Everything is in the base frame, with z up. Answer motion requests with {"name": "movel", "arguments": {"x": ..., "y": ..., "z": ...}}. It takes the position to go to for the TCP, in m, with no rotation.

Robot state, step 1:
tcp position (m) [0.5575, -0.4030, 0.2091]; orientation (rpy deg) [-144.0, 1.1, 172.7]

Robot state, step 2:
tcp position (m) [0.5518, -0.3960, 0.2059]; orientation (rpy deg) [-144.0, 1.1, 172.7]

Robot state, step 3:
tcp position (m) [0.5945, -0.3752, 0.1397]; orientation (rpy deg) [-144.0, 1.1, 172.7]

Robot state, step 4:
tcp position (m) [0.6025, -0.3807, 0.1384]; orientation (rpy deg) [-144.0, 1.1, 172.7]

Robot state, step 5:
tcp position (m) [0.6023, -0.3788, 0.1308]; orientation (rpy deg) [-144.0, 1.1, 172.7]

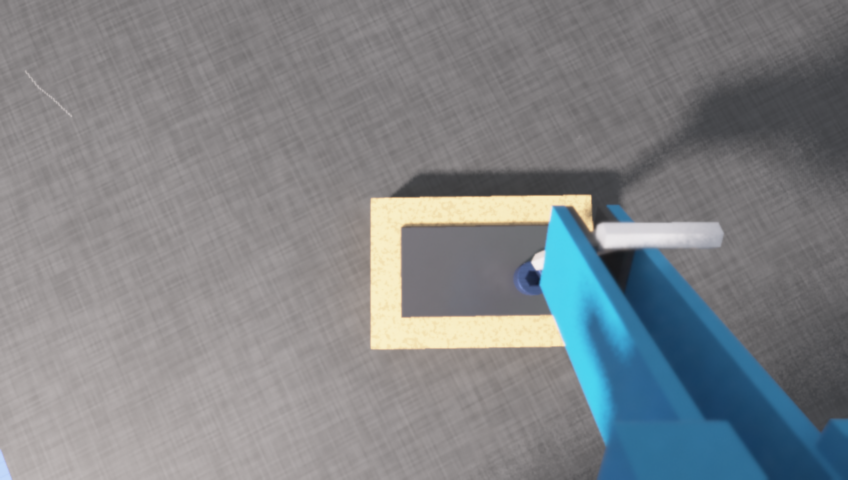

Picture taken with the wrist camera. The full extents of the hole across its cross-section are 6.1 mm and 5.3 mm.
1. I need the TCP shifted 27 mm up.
{"name": "movel", "arguments": {"x": 0.6023, "y": -0.3788, "z": 0.1578}}
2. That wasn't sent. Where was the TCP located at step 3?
[0.5945, -0.3752, 0.1397]
